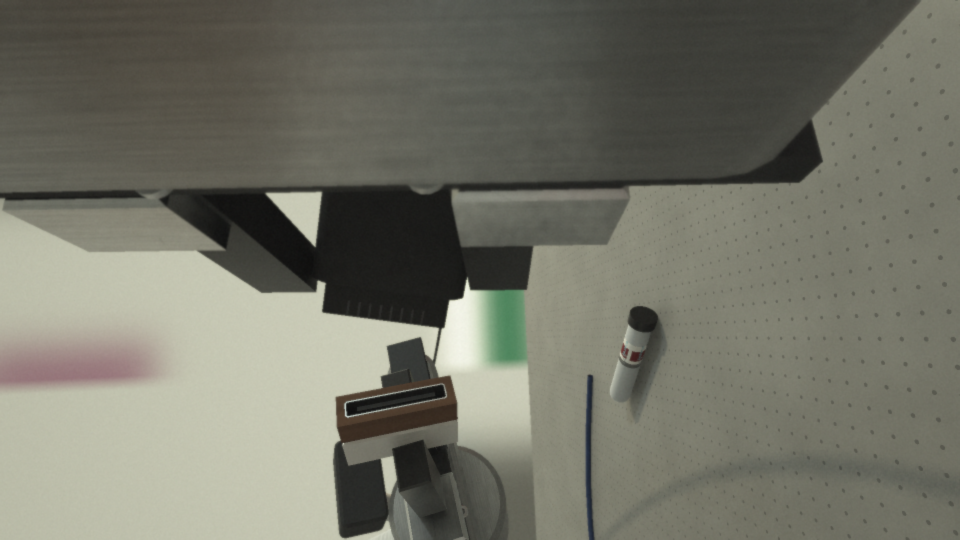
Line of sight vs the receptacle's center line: 35.5°
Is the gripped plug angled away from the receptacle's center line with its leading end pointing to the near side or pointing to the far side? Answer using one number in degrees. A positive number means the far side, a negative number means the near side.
-26.0
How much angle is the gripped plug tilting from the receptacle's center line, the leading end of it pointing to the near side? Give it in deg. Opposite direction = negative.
26.0
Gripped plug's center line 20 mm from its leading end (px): x=396, y=239
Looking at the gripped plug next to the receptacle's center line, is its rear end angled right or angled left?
Right
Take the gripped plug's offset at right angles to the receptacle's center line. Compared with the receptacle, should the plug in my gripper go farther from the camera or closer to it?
It should go farther from the camera.
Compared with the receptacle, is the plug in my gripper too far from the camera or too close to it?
It's too close to the camera.
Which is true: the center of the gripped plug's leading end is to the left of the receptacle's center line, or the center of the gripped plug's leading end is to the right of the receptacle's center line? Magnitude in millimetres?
0 mm
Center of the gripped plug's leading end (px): x=384, y=318
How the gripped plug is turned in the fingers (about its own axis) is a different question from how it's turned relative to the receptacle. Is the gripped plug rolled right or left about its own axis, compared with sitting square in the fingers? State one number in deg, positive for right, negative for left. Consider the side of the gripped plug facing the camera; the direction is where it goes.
10.0
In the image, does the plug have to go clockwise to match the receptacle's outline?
No.
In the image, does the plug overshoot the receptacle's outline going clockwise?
Yes.
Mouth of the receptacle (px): x=396, y=399
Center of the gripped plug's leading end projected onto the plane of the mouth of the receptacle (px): x=398, y=410
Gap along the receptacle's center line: 40 mm
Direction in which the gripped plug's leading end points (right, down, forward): [-0.18, 0.96, 0.20]
